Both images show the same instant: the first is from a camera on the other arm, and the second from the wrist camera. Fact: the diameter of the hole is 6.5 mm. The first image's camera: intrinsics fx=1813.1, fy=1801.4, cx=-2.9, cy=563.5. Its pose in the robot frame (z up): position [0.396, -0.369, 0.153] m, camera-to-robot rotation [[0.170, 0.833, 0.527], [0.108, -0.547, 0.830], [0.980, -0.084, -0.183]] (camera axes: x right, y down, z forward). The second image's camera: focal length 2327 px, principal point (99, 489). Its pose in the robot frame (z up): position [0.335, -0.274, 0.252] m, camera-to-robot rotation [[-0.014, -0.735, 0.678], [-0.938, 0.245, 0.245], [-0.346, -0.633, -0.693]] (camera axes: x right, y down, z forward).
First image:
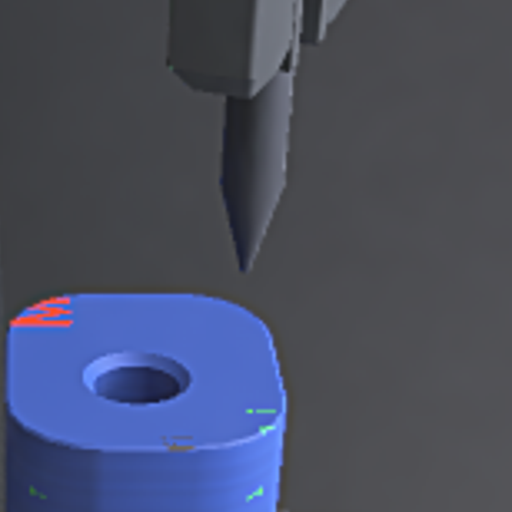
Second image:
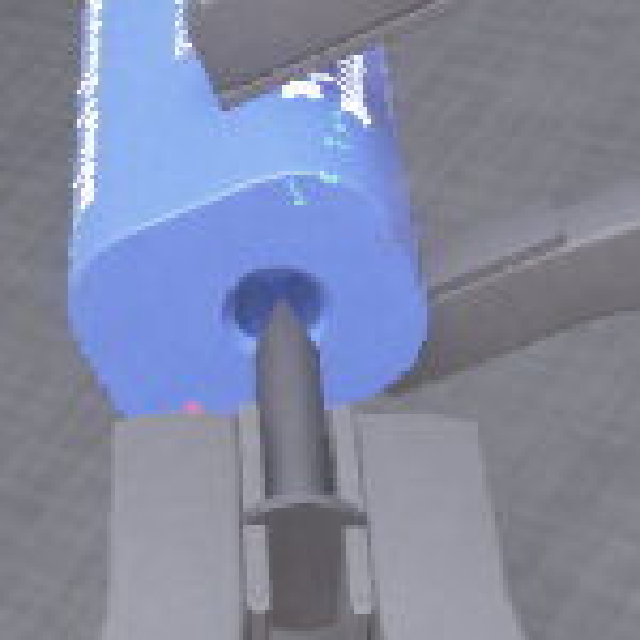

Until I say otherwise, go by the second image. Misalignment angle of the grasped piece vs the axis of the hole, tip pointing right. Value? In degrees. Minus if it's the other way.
0
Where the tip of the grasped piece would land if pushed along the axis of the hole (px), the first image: (235, 396)
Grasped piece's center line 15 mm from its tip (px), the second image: (292, 436)
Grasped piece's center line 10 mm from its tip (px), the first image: (255, 133)
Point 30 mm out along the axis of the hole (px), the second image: (296, 583)
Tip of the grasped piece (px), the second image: (281, 302)
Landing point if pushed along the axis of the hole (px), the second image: (275, 222)
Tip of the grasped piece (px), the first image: (244, 270)
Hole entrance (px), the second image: (277, 313)
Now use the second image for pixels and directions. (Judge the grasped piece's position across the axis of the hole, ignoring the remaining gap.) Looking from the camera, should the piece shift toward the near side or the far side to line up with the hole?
Far side
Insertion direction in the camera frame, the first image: [0.01, 0.82, 0.57]
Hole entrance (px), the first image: (136, 377)
